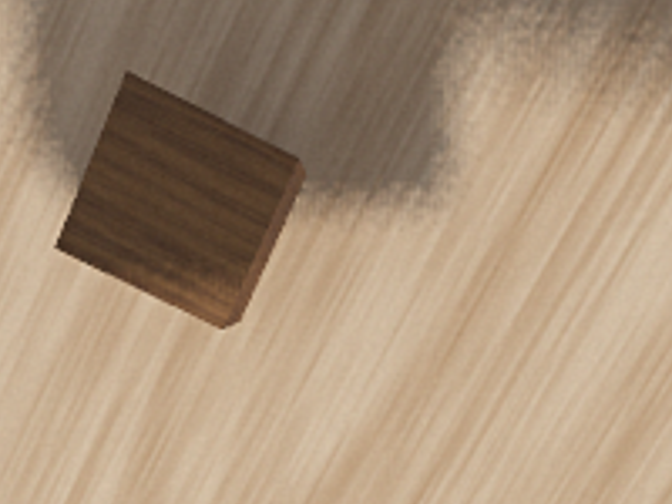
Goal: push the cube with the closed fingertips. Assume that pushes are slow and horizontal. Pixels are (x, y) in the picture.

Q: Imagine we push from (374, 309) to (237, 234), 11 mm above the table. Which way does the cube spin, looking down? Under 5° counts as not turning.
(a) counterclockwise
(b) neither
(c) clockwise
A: b
